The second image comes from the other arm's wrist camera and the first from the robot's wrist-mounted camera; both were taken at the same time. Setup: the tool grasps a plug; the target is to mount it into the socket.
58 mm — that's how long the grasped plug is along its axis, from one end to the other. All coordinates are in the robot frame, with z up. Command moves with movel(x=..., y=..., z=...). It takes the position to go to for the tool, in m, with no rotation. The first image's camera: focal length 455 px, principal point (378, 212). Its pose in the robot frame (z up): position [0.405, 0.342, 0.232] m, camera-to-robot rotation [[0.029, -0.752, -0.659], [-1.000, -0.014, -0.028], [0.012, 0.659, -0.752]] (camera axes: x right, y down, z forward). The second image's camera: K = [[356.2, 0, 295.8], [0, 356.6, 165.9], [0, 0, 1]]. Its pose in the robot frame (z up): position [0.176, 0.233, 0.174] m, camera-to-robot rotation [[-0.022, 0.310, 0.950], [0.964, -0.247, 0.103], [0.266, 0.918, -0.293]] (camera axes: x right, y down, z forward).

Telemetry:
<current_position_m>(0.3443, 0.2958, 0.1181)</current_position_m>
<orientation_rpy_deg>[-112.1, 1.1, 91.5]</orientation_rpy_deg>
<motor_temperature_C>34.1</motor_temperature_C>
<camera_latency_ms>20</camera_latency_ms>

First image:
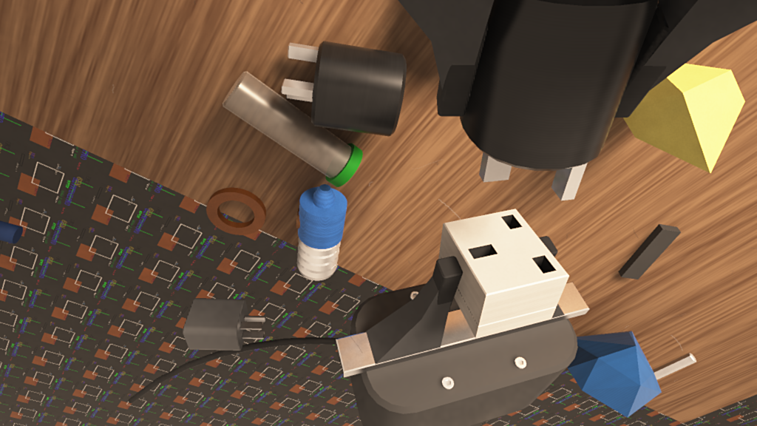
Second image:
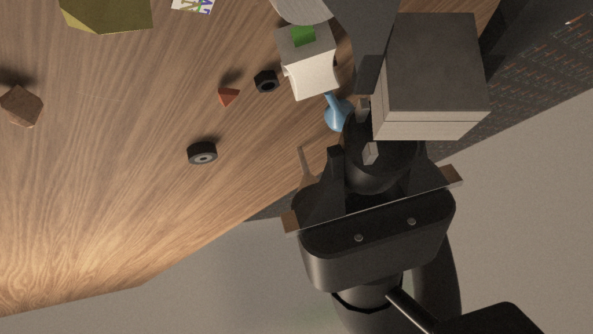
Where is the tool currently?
(0.3443, 0.2958, 0.1181)
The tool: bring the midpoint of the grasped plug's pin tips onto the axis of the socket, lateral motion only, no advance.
movel(x=0.3443, y=0.2954, z=0.1203)
